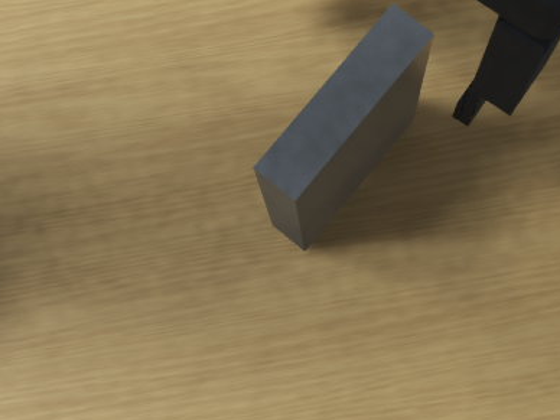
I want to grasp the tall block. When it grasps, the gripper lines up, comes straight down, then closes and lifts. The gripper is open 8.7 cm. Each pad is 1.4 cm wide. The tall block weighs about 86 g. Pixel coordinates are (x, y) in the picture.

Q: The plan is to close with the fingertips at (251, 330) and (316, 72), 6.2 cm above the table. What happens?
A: It slips out as the fingers close.
